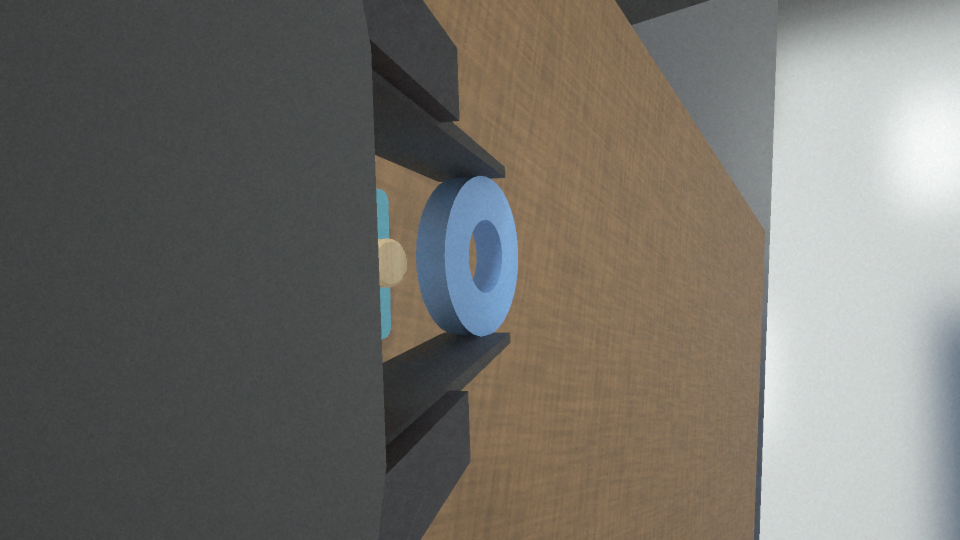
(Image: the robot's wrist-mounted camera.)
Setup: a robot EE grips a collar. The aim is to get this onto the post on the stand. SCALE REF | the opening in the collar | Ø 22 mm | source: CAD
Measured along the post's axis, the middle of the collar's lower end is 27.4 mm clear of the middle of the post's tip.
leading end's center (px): (459, 256)
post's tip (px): (391, 262)
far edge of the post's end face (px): (406, 262)
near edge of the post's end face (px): (374, 263)
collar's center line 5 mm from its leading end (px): (474, 256)
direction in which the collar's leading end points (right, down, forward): [-0.89, 0.00, 0.45]
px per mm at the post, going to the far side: 2.3
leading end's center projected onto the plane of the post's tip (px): (399, 258)
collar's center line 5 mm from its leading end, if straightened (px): (472, 256)
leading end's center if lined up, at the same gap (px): (451, 261)
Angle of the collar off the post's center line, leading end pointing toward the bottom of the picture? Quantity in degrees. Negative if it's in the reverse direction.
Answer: -1.0
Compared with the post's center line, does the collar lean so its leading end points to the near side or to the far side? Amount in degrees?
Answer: 11.4 degrees to the near side
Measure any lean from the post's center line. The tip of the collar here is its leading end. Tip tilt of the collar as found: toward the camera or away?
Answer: As found, the tip is tilted 11.4° toward the camera.
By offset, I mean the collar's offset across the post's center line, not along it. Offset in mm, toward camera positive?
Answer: -3.9 mm
